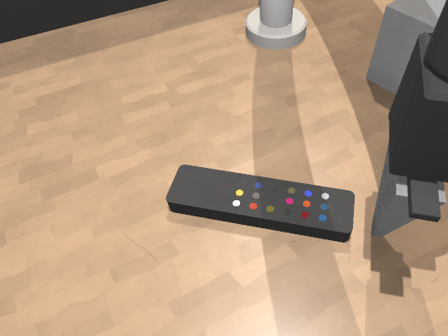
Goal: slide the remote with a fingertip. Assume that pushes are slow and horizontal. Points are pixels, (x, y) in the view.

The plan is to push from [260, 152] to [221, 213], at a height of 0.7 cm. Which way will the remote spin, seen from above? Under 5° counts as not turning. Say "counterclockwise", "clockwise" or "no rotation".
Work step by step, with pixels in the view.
In the view, it goes mostly down.
The center of mass is at [260, 201].
The push's line passes left of the center of mass.
Pushing down, left of the center of mass, turns it counterclockwise.
Answer: counterclockwise
